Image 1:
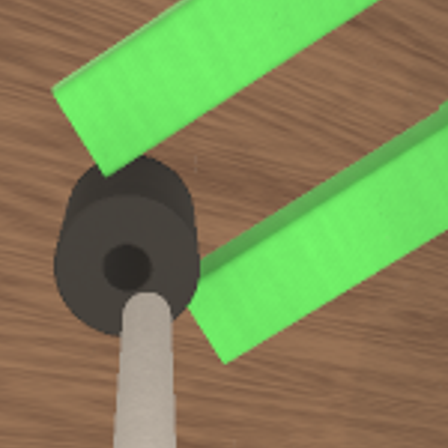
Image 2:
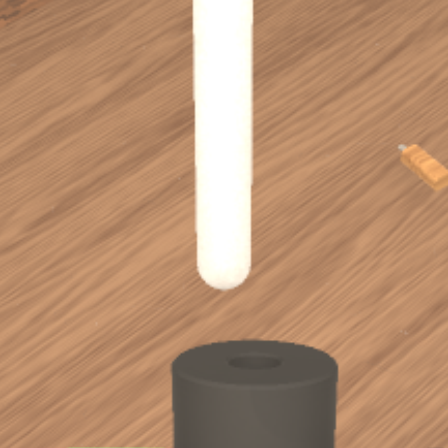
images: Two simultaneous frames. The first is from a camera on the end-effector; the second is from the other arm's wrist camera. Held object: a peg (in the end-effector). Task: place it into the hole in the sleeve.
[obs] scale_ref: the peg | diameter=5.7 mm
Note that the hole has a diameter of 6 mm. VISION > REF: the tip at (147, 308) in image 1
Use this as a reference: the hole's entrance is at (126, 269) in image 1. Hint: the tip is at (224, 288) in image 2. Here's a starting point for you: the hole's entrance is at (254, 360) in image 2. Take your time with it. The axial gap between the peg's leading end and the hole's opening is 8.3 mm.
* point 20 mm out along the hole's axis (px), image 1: (123, 323)
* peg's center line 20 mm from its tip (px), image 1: (145, 371)
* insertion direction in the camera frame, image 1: [0.02, -0.44, 0.90]
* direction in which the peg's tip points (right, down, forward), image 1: [0.02, -0.44, 0.90]
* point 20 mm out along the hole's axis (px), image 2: (256, 175)
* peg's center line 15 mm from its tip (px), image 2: (223, 142)
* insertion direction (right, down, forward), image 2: [-0.01, 0.94, 0.33]
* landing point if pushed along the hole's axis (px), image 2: (224, 362)
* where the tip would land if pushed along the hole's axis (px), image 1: (147, 286)
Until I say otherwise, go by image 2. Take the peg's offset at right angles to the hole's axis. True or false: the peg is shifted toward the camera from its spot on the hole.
True
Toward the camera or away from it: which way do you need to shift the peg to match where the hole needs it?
Away
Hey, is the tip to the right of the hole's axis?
no
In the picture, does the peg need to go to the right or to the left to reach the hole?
It needs to go to the right.
